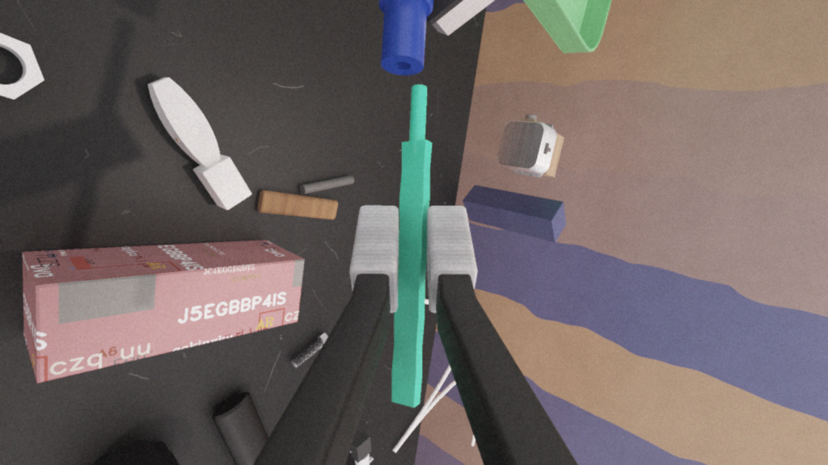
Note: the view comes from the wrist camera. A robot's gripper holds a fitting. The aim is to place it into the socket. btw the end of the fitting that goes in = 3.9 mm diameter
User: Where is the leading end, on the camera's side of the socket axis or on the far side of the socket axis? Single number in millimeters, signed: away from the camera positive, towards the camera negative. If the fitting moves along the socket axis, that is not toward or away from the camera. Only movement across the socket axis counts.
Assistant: -2
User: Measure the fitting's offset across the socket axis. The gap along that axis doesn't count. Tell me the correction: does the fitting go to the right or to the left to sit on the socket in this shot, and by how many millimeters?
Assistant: To the left, 5 millimeters
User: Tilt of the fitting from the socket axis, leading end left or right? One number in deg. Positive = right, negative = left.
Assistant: -1
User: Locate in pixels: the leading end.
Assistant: (419, 87)
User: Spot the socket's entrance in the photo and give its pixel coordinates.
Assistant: (402, 65)
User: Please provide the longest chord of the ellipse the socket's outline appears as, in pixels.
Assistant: 17 px
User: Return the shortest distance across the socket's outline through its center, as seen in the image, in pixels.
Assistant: 8 px
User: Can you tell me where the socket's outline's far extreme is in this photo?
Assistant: (402, 69)
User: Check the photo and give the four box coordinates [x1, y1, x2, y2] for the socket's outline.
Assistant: [393, 61, 410, 69]
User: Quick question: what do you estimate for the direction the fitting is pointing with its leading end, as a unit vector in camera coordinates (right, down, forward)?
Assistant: [0.04, -1.00, 0.03]
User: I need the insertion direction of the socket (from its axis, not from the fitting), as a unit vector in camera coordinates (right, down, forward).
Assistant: [0.06, -1.00, 0.03]
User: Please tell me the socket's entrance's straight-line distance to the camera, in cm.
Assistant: 10.7 cm
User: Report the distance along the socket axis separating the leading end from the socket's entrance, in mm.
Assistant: 6 mm
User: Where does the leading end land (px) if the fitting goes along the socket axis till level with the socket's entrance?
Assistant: (420, 63)
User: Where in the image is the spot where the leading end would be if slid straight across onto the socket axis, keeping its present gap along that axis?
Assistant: (400, 89)
